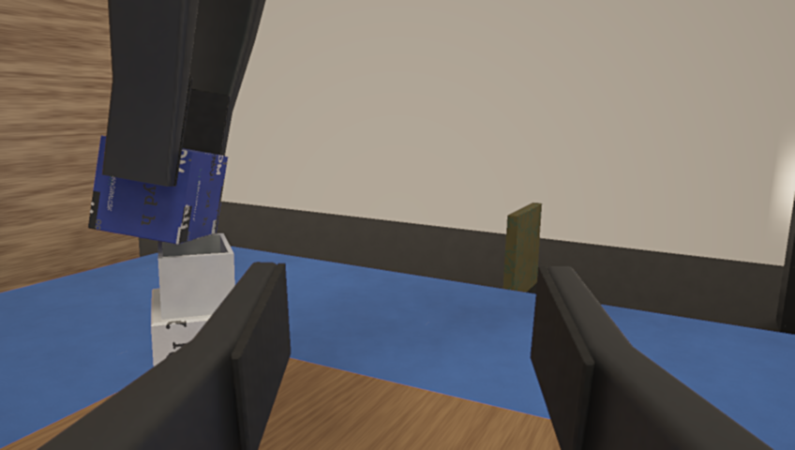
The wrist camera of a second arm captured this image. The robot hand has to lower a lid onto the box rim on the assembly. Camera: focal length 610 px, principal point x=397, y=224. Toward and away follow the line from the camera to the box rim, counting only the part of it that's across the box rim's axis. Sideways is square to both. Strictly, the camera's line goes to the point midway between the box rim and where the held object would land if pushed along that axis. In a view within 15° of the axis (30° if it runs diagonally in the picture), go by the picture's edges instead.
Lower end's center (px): x=157, y=231
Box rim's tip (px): x=193, y=244
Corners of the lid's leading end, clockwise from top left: x=87, y=228, x=141, y=220, x=216, y=233, x=178, y=244
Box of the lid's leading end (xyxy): [87, 220, 216, 244]
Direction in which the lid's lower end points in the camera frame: [-0.18, 0.98, 0.07]
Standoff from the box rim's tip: 4.0 mm
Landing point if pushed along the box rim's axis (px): x=158, y=244
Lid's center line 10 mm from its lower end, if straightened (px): x=156, y=197
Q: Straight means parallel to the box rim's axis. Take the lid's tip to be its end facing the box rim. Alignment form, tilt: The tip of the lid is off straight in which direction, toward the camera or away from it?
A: The tip is off straight by 3° toward the camera.
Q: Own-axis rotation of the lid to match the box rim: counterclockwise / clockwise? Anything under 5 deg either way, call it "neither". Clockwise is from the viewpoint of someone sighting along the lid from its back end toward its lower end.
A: Counterclockwise
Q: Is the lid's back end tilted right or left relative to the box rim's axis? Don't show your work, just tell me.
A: Right
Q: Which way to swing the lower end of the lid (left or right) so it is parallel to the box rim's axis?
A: Right
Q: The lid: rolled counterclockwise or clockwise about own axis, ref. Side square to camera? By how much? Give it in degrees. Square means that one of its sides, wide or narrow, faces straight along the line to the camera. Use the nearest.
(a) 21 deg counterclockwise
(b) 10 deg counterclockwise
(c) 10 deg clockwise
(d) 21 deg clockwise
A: d
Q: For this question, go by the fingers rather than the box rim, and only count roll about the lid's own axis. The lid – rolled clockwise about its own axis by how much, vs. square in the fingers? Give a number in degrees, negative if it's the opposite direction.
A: 0
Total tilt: 11 deg
